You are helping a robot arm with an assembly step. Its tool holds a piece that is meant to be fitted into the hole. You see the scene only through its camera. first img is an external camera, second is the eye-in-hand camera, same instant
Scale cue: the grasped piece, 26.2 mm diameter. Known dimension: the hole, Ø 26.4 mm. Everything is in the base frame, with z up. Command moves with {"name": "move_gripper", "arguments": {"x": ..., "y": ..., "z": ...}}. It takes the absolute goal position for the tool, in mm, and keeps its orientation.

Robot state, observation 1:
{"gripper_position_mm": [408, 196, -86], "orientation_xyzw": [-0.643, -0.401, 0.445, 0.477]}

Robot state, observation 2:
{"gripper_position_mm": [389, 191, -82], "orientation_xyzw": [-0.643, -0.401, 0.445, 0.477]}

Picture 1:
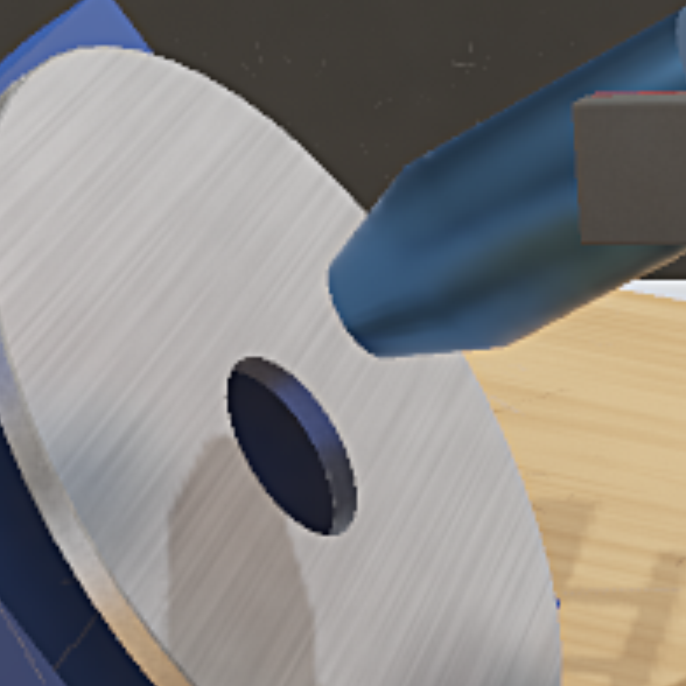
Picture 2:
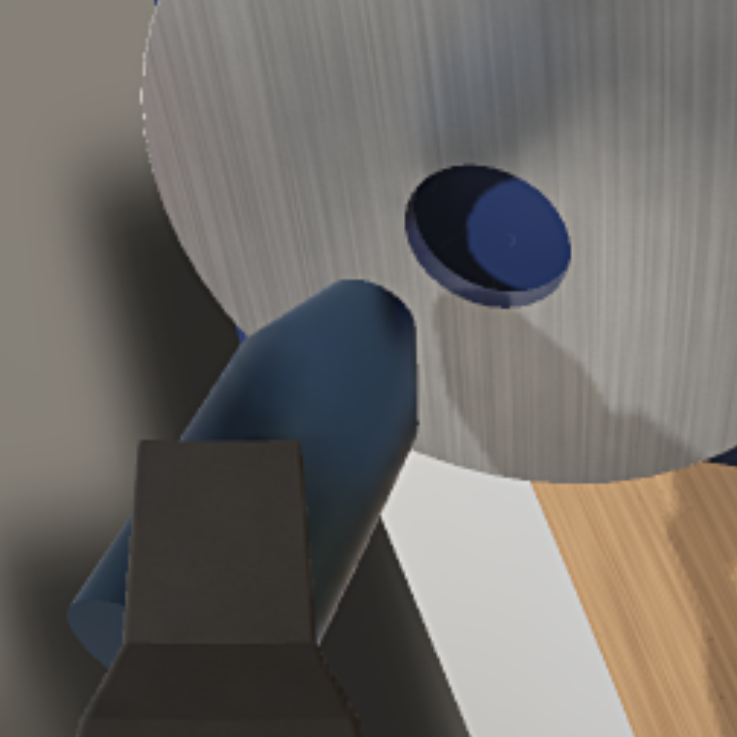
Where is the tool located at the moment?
[389, 191, -82]
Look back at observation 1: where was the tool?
[408, 196, -86]
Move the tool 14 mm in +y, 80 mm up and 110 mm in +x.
{"name": "move_gripper", "arguments": {"x": 499, "y": 205, "z": -2}}
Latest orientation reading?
[-0.643, -0.401, 0.445, 0.477]
